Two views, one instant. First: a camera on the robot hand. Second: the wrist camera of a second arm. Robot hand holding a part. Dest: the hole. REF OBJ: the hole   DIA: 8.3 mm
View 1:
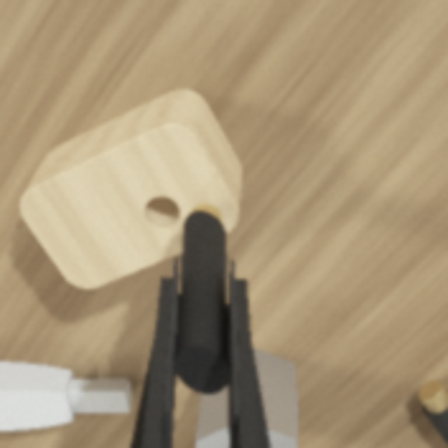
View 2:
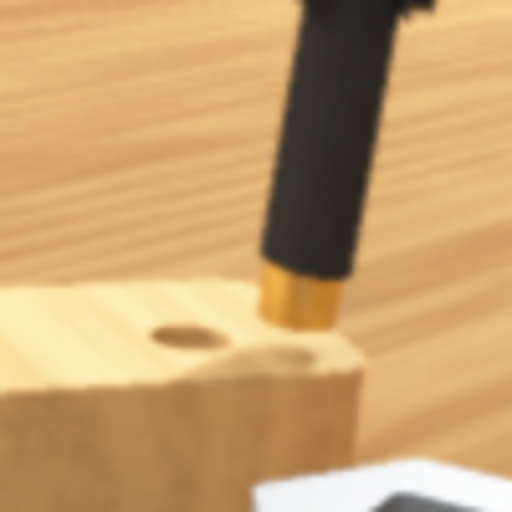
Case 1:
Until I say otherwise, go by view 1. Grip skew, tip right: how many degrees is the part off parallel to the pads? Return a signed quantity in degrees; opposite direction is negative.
0
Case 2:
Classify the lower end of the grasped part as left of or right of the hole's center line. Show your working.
Tip at (205, 218), hole at (162, 212)
Gap along the axis ≈ 2.7 mm
Pushed straight in, it lands at (206, 212)
Its miss has a component of 43.0 px right
Scale that way ≈ 4.46 px/mm
Offset = 43.0 / 4.46 = 9.6 mm
So: right
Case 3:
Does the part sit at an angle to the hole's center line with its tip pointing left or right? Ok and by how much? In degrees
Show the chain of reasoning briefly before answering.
Tip at (205, 218)
50 mm back along its center line: (202, 361)
If it were straight, that would be at (181, 361)
The difference has a component of 20.2 px right
At about 5.81 px/mm, that's 20.2 / 5.81 = 3.5 mm
Its tail end leans asin(3.5 / 50) = 4° that way, so its tip points left
So: left, 4°
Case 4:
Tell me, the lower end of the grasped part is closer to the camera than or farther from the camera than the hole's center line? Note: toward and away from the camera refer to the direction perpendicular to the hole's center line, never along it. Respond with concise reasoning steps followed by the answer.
View 1: tip at (205, 218), hole at (162, 212)
View 2: tip at (295, 320), hole at (190, 338)
Let g be the gap along the axis, d the offset away from view 1's camera, and s the offset to the right in view 1
s ≈ 9.6 mm
In view 1 it looks -1.0 mm out along the axis: 0.5 g + 0.86 d - 0.04 s = -1.0
In view 2 it looks 2.6 mm out along the axis: 0.95 g - 0.29 d - 0.07 s = 2.6
Solving: g = 2.7 mm, d = -2.3 mm
So: closer
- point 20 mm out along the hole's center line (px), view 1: (150, 259)
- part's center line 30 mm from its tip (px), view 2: (348, 20)
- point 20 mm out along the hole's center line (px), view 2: (209, 137)
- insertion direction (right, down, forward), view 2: [-0.10, 0.98, 0.18]
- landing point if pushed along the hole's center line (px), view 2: (292, 347)
